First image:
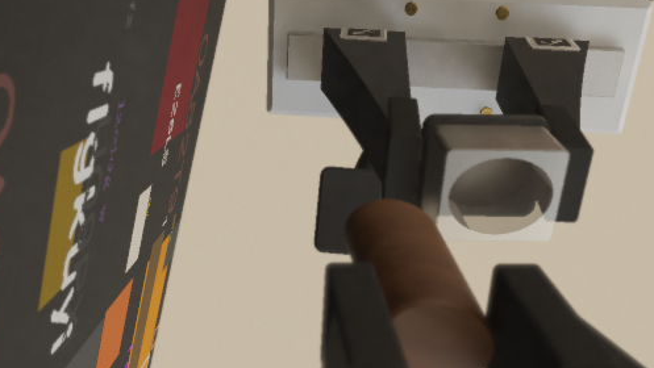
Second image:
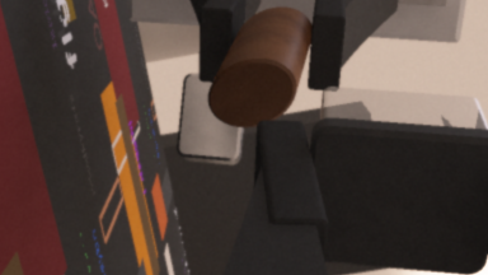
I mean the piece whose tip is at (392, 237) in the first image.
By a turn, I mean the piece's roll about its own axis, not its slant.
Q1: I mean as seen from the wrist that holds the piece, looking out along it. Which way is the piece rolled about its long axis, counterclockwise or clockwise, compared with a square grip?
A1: Clockwise

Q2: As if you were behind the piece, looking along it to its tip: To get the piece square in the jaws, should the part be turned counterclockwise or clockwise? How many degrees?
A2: 30 degrees counterclockwise

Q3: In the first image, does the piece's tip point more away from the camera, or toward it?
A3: Away
